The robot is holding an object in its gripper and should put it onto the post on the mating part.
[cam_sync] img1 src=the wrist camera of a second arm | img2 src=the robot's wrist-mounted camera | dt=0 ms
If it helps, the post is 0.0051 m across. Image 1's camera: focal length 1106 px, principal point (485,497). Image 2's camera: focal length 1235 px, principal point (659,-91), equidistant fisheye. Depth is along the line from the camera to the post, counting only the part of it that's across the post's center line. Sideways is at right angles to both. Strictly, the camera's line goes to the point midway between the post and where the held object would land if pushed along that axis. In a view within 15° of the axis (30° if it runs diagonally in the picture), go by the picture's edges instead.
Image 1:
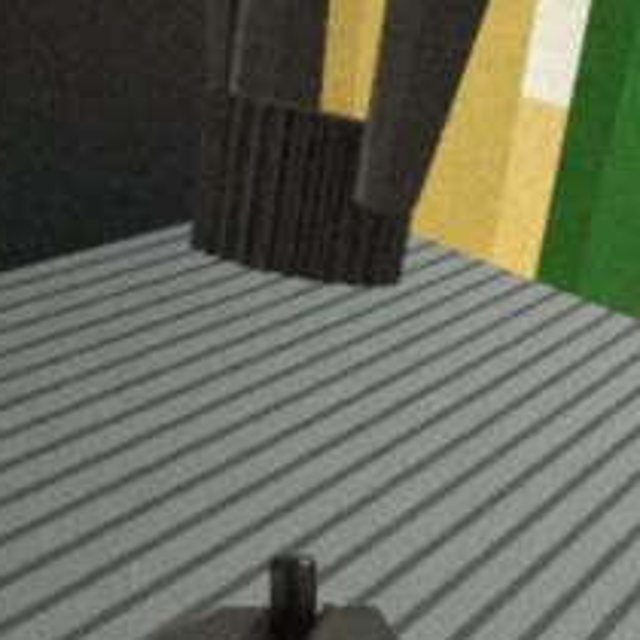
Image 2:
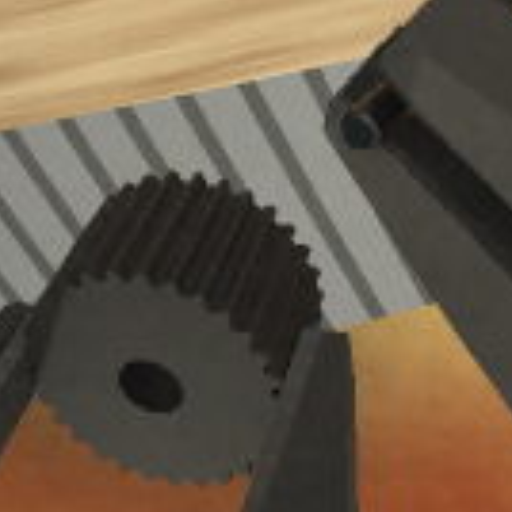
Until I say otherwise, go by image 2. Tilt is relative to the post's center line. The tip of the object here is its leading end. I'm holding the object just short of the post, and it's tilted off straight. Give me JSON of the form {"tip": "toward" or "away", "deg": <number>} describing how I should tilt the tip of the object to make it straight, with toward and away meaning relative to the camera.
{"tip": "toward", "deg": 12}

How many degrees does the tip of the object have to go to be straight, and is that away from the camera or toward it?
12°, toward the camera

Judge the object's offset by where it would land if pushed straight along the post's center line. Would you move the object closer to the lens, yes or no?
No

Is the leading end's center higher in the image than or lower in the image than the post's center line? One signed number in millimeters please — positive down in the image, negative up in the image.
0.0

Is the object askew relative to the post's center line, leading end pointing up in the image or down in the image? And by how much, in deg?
13° up

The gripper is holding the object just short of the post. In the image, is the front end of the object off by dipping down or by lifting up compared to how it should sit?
up
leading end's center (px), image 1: (296,262)
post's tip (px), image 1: (292,557)
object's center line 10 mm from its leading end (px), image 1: (311,165)
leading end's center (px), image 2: (202,279)
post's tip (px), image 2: (357,134)
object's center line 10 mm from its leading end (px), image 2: (169,347)
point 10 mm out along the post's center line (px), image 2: (312,176)
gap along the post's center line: 31.3 mm
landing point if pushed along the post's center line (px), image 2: (363,128)
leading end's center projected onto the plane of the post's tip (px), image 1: (303,556)
